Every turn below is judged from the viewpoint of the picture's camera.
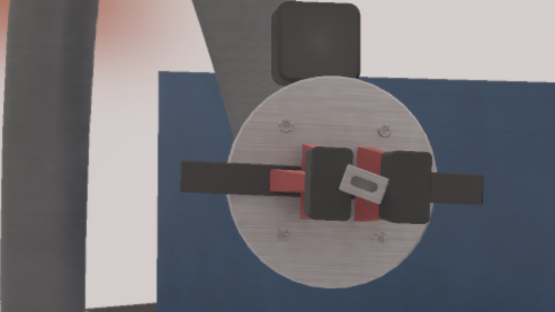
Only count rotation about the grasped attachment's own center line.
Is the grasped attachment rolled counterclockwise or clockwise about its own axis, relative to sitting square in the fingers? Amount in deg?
Clockwise, 18°
